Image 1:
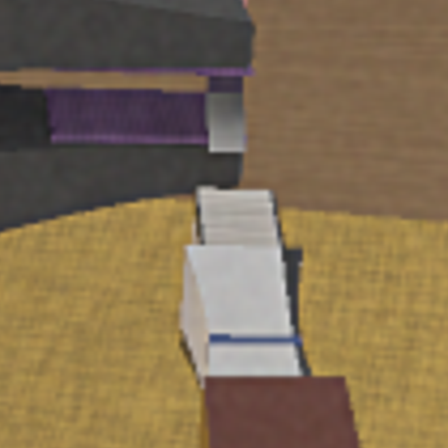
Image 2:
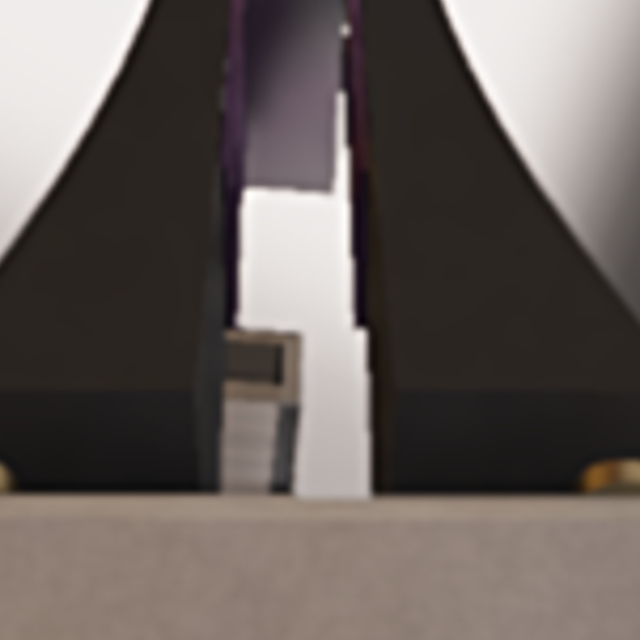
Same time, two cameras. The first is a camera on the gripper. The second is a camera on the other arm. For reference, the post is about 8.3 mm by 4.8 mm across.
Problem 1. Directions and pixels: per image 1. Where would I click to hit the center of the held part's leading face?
(231, 235)

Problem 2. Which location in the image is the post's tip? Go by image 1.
(226, 123)

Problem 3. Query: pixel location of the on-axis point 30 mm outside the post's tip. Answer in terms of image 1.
(227, 225)

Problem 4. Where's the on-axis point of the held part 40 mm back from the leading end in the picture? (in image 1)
(260, 437)

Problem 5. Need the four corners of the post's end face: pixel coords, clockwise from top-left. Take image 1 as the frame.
(206, 93), (243, 92), (245, 151), (208, 152)

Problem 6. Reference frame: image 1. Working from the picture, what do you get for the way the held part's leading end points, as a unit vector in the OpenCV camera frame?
[-0.08, -0.63, 0.77]

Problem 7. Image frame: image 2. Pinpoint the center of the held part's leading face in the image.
(239, 360)

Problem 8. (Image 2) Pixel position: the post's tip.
(293, 177)

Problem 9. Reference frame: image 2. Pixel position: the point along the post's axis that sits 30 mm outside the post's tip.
(288, 425)

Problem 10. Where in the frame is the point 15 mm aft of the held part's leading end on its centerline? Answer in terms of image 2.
(229, 465)

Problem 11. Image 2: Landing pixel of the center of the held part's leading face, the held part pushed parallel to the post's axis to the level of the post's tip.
(239, 170)

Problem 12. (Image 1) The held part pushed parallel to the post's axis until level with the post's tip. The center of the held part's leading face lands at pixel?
(230, 159)

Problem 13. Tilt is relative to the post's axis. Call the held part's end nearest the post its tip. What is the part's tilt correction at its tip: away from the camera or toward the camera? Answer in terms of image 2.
The tip needs 4.1° away from the camera.

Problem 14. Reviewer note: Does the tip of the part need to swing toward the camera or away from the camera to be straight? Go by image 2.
The tip needs to swing 4.1° away from the camera.

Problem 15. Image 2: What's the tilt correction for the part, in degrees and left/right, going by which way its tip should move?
3.7° left

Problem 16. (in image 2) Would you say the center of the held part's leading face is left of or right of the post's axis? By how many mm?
left, 5 mm

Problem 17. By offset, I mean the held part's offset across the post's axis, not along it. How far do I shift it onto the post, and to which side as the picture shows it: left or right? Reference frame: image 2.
5 mm to the right
